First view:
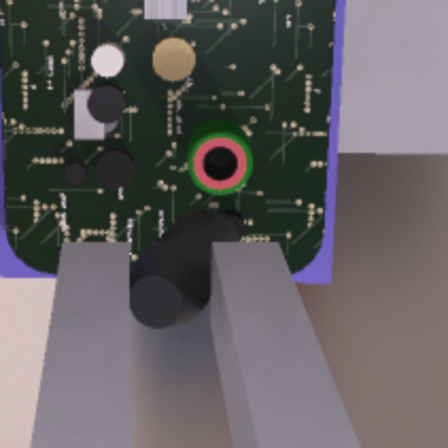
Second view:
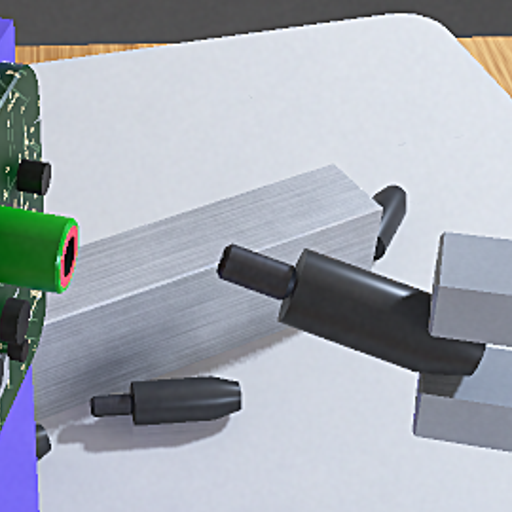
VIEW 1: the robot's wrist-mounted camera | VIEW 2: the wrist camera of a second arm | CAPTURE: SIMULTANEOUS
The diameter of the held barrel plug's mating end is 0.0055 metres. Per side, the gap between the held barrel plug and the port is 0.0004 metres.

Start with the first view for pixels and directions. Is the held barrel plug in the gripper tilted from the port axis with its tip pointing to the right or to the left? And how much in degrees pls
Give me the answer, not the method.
14° right
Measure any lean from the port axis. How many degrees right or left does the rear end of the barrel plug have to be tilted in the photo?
14° right.
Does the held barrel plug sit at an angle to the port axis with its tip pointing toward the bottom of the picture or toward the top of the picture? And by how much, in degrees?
0°
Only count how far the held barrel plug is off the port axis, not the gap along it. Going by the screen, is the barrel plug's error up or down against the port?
The error is down on the screen.
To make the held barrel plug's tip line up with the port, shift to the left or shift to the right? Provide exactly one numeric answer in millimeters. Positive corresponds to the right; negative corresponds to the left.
0.2
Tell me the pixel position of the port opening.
[220, 163]
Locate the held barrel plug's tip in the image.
[219, 227]
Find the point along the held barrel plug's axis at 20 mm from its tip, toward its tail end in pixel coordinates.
[189, 262]
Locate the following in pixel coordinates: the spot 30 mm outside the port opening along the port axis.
[222, 207]
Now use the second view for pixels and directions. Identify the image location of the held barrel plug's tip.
[220, 259]
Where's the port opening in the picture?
[69, 256]
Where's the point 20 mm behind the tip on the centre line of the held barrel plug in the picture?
[351, 306]
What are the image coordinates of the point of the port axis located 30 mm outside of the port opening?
[272, 293]
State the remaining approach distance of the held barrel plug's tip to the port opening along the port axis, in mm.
21.6 mm
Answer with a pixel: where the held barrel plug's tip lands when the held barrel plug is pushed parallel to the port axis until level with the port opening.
[79, 234]
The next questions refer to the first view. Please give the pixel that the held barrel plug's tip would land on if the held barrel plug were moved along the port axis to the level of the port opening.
[218, 194]
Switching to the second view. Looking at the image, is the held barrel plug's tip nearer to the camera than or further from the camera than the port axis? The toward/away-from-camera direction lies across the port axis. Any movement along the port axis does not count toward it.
further
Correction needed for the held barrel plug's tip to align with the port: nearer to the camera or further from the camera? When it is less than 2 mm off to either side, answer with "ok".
nearer
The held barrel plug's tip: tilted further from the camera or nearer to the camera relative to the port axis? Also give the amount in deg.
9° nearer
